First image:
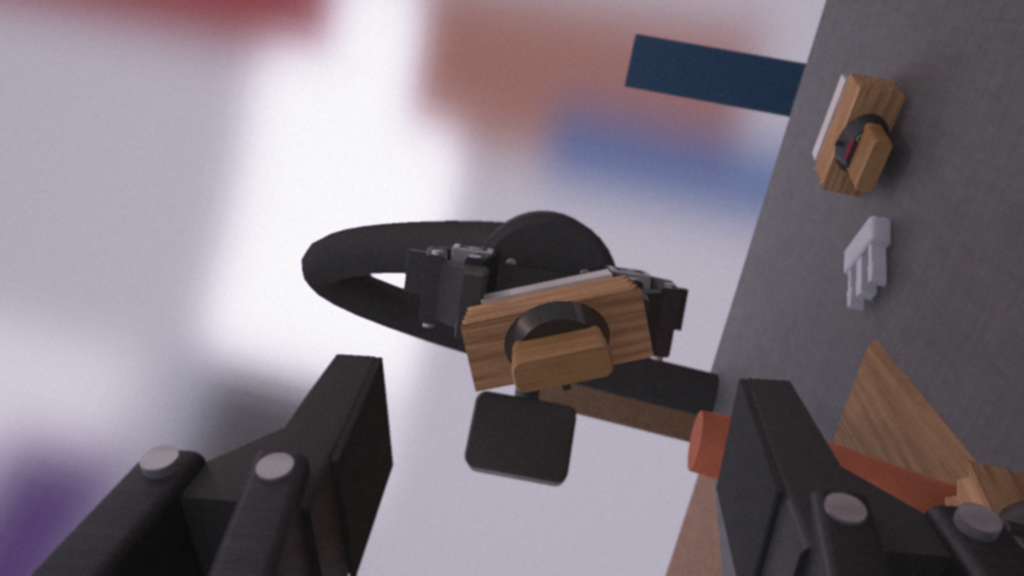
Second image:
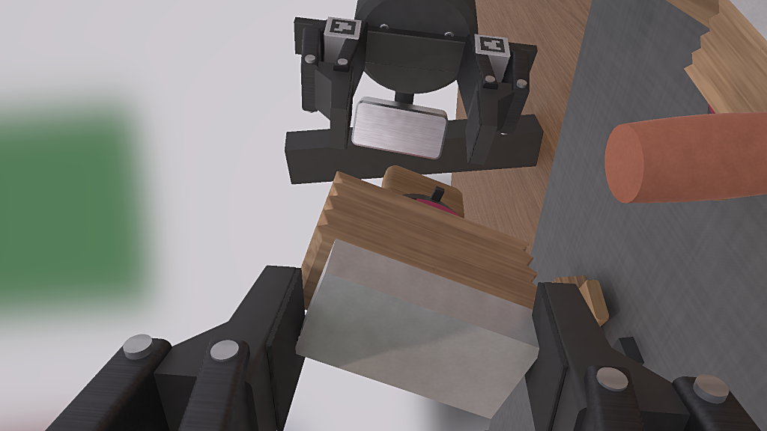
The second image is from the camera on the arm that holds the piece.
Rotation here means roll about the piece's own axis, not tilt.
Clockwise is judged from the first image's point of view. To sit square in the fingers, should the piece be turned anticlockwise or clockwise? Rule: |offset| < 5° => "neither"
clockwise
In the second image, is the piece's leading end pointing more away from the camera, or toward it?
away
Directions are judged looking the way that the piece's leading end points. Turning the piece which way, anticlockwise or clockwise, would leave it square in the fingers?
anticlockwise
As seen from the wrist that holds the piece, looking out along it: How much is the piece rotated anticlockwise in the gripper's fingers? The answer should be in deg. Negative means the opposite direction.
-20.1
